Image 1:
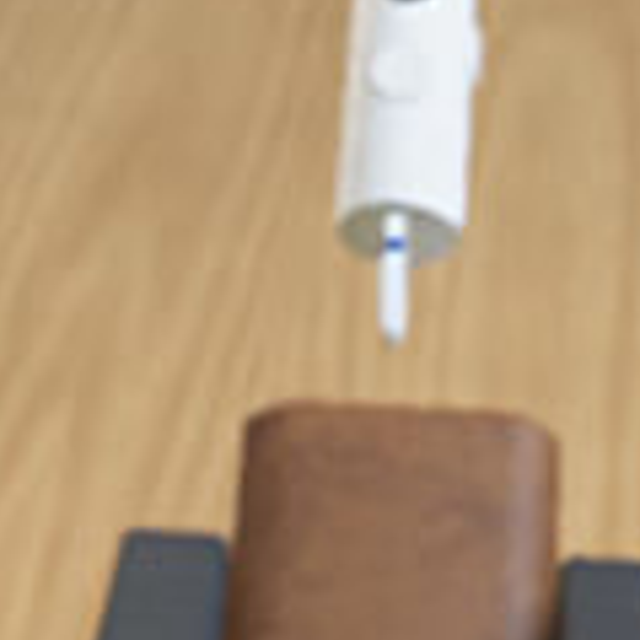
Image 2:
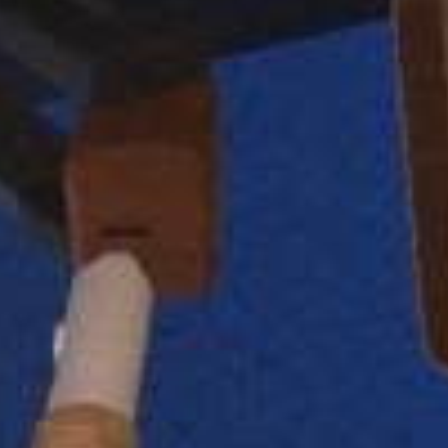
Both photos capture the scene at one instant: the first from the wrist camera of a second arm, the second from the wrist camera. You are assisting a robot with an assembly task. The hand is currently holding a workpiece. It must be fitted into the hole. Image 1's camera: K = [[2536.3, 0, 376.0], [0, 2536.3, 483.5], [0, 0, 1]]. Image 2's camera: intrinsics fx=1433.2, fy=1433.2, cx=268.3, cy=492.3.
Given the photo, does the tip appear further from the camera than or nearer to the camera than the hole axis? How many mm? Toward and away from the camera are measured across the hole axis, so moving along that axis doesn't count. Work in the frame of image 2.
1.5 mm nearer
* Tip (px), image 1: [390, 340]
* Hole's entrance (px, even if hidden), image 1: [409, 442]
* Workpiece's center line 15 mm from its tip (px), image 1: [404, 138]
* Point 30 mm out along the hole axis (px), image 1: [434, 39]
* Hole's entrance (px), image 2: [126, 233]
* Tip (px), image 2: [118, 254]
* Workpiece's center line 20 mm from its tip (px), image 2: [100, 363]
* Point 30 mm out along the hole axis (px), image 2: [99, 394]
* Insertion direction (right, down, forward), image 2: [0.01, -0.65, 0.76]
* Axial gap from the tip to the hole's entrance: 7.1 mm
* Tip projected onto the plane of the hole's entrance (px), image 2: [124, 220]
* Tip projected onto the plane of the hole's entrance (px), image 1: [384, 440]
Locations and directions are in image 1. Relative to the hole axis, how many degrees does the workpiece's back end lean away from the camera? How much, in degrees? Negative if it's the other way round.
0.0
